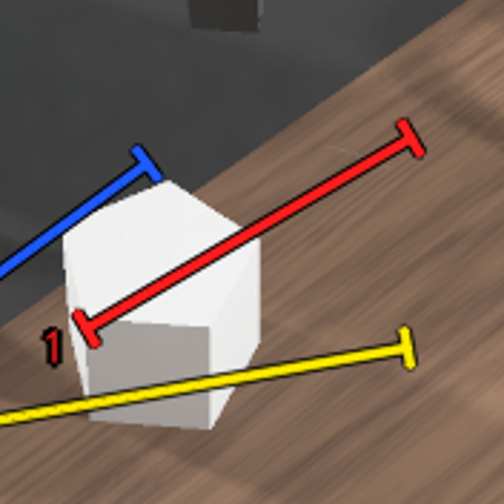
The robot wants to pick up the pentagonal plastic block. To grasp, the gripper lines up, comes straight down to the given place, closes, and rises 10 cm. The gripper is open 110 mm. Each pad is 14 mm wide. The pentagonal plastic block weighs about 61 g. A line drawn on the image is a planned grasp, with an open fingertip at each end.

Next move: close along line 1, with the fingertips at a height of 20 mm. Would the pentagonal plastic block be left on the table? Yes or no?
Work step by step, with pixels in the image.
Open fingertips: (86, 328) and (410, 138)
Way in: a finger hits the pentagonal plastic block at (94, 292).
Answer: Yes
